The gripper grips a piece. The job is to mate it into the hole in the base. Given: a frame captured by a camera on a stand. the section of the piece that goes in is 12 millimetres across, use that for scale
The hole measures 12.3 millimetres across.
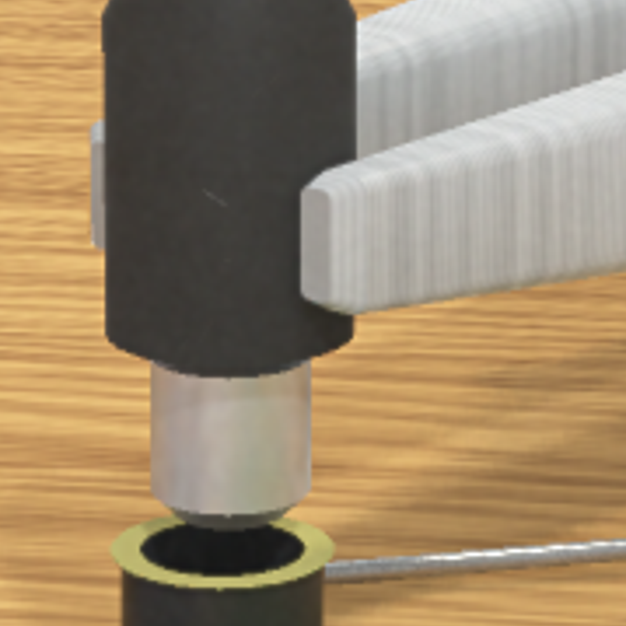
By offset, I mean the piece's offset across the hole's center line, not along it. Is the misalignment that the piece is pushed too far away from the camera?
Yes
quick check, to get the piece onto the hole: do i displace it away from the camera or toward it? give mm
toward the camera, 2.3 mm
